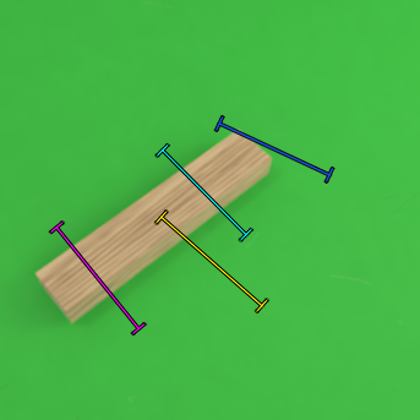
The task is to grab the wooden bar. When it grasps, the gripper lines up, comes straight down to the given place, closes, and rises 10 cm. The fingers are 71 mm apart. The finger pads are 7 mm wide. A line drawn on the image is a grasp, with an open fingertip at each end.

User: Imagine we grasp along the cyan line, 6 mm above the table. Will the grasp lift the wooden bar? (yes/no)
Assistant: yes
